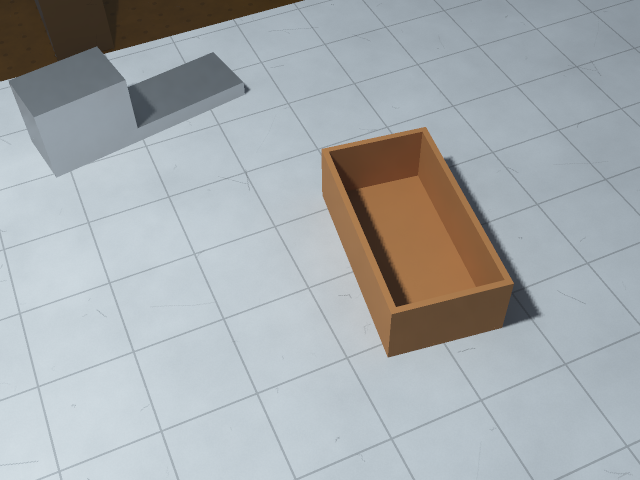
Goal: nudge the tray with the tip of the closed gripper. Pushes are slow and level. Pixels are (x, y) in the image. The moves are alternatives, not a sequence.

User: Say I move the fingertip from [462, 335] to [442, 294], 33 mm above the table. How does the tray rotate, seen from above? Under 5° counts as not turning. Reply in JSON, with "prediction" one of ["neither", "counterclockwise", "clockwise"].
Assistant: {"prediction": "neither"}

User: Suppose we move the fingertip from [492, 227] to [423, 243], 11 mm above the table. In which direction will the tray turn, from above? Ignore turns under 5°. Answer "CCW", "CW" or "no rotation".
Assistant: no rotation

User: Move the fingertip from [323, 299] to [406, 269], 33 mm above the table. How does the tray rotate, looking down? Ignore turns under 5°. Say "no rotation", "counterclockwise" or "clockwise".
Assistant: counterclockwise

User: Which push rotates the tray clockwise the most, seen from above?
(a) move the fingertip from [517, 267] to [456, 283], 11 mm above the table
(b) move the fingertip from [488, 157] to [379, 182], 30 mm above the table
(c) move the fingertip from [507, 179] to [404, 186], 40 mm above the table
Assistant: (a)
